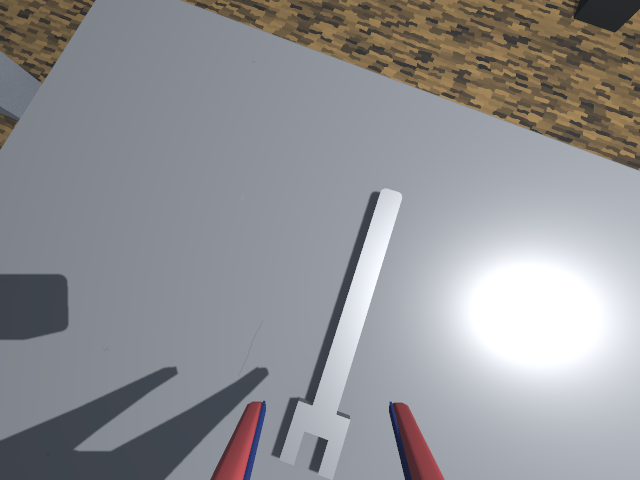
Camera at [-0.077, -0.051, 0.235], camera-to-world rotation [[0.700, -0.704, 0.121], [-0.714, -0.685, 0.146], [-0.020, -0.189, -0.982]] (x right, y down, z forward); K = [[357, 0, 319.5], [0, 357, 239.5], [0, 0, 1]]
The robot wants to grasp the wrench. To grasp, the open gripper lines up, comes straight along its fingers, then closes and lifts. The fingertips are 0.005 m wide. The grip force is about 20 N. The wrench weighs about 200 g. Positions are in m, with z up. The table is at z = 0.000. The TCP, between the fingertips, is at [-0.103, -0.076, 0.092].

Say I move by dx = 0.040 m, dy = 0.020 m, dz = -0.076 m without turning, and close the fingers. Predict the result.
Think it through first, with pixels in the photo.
Open fingertips: [311, 296] and [387, 297]
Their height above the table: 0.016 m
Way in: clear.
Between the pads: nothing. They close 0.008 m short of it.
Answer: The fingers miss it, and close on air.

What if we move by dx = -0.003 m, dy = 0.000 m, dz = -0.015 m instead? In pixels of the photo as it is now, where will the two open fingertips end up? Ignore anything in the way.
[267, 400] and [378, 401]
